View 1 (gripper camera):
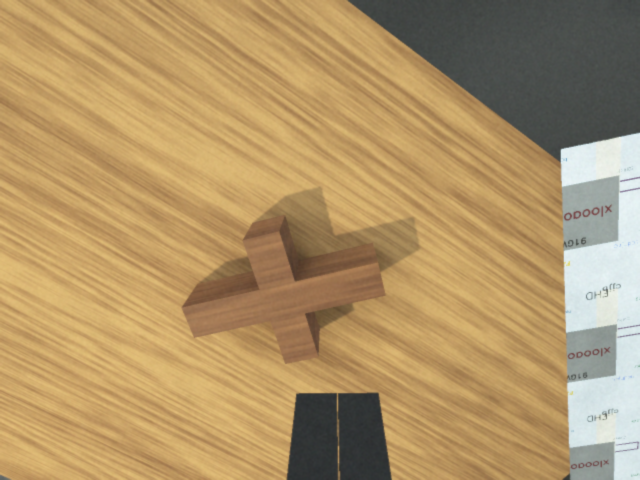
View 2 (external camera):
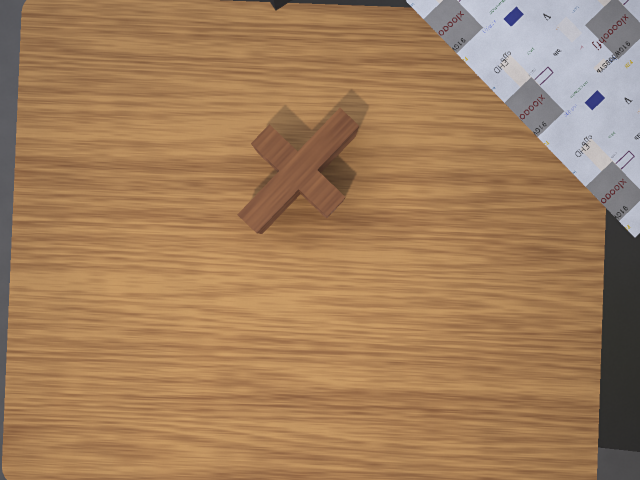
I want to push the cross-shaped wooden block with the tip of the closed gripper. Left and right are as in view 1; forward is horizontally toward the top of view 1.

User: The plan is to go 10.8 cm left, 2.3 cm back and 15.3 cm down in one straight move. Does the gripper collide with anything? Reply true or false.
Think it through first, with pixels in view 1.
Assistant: Path of the gripper's tip: (337, 421) to (153, 259)
Height above the table: 17.8 cm to 2.5 cm
Nothing is in the way.
Answer: false
